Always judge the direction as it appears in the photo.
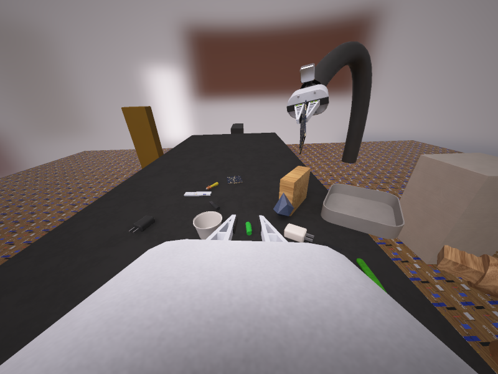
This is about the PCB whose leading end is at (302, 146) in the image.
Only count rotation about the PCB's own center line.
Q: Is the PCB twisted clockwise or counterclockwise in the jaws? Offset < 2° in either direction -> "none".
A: clockwise
